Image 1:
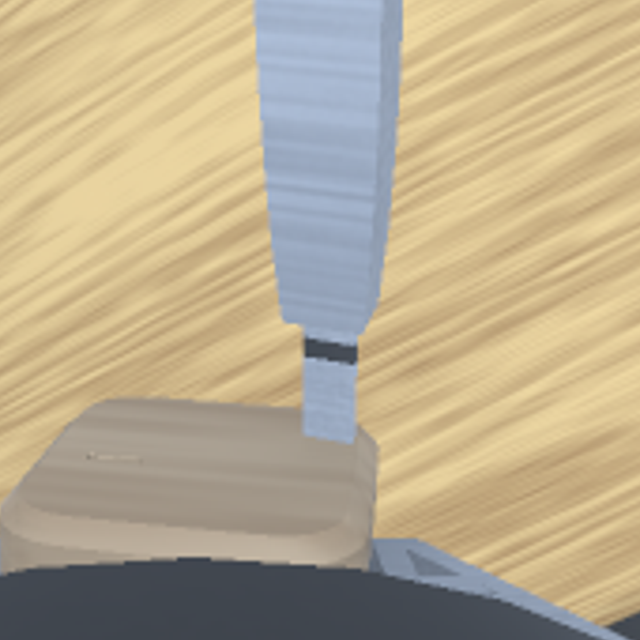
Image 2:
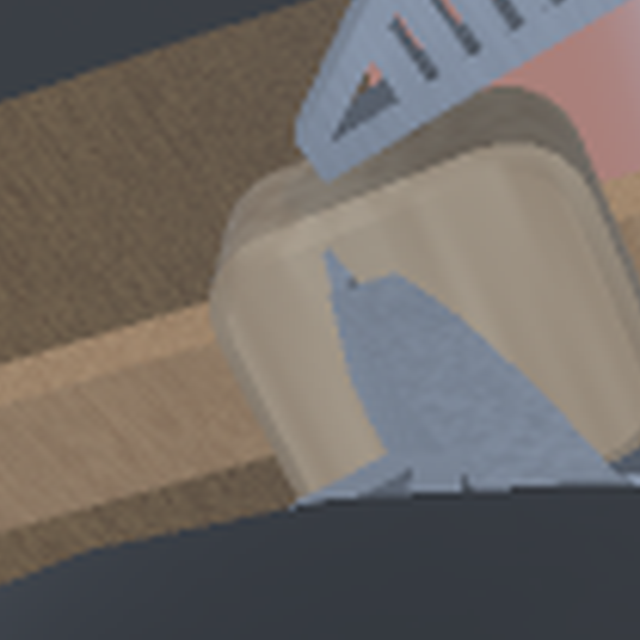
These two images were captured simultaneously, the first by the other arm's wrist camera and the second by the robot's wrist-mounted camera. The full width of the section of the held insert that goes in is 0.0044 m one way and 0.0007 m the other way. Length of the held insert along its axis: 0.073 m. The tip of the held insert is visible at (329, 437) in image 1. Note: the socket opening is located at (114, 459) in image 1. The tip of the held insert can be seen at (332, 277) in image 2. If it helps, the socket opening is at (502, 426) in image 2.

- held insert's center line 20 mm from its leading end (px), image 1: (331, 230)
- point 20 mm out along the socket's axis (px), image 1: (112, 221)
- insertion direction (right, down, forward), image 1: [-0.01, 0.95, 0.30]
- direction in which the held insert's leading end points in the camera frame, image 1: [0.06, 0.83, 0.56]
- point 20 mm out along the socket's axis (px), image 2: (512, 555)
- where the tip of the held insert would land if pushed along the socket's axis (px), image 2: (332, 272)
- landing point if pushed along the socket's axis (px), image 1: (328, 446)

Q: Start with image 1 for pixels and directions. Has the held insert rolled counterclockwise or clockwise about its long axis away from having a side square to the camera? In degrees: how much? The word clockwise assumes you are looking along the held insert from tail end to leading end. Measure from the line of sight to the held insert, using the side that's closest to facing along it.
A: Unclear from this view: somewhere between 43 degrees clockwise and 9 degrees clockwise. I'd look again from closer, or from another side.

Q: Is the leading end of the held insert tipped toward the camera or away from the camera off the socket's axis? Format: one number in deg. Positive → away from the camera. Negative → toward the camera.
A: 16

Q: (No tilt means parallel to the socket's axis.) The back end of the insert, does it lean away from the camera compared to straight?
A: No

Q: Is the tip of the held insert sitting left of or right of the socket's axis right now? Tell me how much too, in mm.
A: right, 18 mm

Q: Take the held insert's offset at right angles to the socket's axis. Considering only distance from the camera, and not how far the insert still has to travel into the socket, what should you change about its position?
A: Move it closer to the camera

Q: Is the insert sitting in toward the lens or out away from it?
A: out

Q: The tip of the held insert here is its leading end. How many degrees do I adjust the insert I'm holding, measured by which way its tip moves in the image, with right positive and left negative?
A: -3°

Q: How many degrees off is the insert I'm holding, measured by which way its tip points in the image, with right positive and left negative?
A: 3°

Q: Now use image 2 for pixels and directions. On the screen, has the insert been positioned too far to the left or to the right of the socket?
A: It has been positioned too far to the left.

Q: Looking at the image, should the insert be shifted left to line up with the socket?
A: No
